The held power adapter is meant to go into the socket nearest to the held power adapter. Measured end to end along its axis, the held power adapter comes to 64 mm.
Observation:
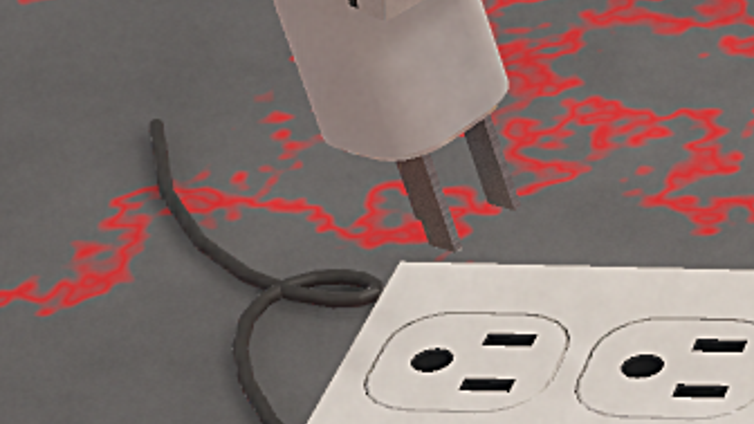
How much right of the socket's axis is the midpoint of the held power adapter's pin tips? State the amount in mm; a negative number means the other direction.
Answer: +2

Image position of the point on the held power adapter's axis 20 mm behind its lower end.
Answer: [416, 112]

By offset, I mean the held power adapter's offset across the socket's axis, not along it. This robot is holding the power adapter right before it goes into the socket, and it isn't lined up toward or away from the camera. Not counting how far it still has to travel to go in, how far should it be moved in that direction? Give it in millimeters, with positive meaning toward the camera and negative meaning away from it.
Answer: +4 mm

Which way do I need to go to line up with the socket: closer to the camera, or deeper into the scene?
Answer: Closer to the camera.

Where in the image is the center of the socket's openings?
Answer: [467, 361]

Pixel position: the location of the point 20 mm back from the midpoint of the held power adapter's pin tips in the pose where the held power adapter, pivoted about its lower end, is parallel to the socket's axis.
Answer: [435, 110]

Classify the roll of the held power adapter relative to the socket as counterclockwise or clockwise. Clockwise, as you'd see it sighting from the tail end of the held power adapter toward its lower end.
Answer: Clockwise

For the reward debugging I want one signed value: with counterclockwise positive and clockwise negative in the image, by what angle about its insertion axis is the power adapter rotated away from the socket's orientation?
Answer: -30.3°

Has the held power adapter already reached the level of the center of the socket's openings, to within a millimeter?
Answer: No

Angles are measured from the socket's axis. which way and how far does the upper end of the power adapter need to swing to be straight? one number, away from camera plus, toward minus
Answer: -3.2°

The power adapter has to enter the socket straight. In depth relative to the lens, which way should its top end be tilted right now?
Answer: Toward the lens

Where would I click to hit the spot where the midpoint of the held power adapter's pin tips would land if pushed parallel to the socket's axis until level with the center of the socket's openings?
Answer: [476, 346]

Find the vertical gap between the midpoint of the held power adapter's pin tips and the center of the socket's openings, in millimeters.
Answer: 23

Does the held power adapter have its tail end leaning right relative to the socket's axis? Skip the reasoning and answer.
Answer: No

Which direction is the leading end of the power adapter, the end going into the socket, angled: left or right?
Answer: right

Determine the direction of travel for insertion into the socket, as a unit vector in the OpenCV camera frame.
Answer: [0.07, 0.88, 0.47]

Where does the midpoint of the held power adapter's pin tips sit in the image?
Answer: [454, 221]

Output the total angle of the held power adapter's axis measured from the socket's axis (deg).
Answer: 8.7
